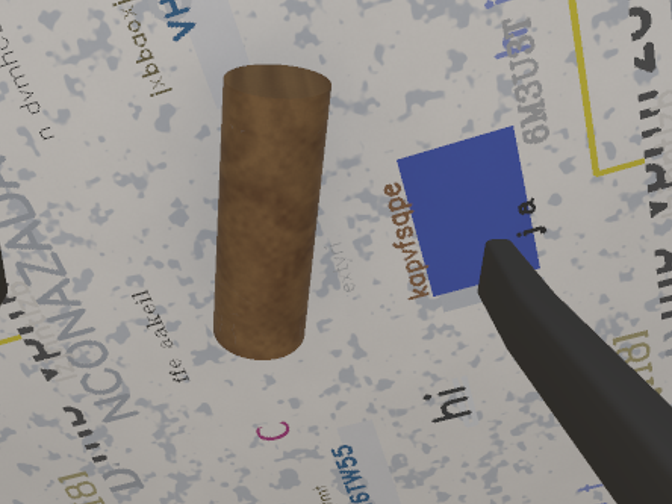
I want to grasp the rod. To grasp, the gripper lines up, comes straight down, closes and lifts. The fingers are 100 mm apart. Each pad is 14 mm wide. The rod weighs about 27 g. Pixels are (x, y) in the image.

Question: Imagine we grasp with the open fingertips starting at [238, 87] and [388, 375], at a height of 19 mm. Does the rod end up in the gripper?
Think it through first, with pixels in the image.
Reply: Way in: a finger hits the rod at [241, 92].
Answer: No
